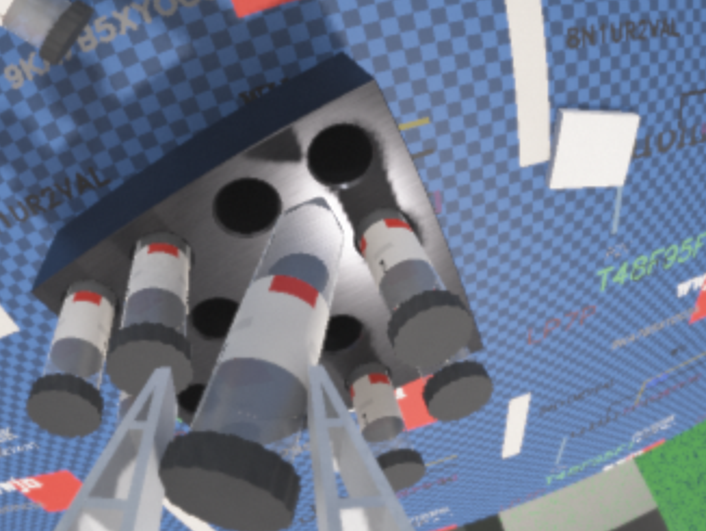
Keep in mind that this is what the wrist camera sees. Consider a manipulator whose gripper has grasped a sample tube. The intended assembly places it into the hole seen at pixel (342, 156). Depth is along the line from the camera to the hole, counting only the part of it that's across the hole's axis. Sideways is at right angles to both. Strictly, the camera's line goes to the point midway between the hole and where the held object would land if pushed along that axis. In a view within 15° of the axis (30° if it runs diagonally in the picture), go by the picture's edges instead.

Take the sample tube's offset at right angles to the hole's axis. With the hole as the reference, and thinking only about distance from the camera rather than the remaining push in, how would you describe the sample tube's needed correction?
Closer to the camera
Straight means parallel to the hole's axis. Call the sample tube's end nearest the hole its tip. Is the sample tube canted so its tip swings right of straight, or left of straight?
Right
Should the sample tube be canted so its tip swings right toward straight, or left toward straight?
Left
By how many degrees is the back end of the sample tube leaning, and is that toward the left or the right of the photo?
19°, toward the left.
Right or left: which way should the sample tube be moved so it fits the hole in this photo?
right
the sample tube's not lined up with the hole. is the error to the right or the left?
to the left
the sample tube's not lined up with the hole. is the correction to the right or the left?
to the right
